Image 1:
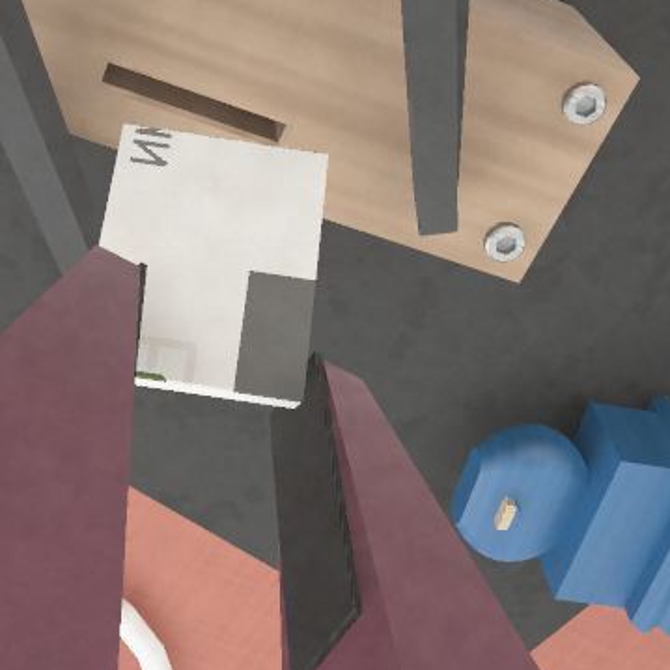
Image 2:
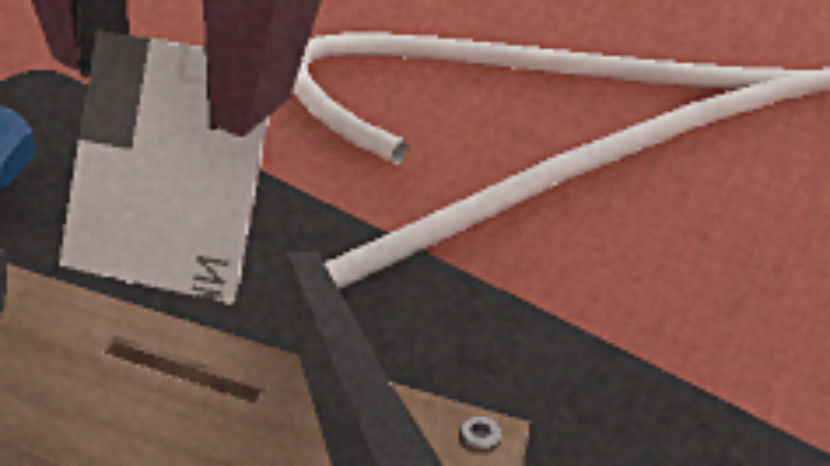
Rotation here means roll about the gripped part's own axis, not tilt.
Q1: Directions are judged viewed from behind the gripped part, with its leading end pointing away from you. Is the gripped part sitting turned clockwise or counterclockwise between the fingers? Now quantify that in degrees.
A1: 21° counterclockwise
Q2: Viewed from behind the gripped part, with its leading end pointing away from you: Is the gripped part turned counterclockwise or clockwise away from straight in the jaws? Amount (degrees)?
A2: 21° counterclockwise
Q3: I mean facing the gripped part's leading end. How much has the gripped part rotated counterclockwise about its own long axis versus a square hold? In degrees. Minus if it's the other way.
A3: -21
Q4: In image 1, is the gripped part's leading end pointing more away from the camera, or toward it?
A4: away
